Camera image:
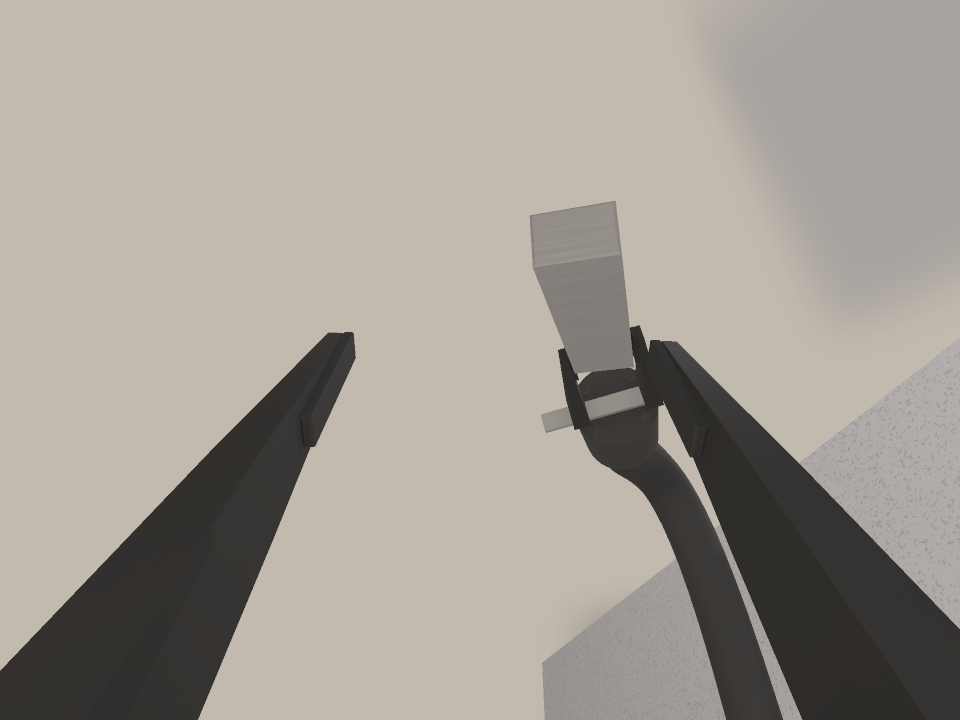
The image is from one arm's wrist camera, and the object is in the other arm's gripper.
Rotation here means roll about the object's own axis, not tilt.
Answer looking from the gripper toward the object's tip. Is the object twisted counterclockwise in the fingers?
Yes
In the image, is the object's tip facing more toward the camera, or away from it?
Toward
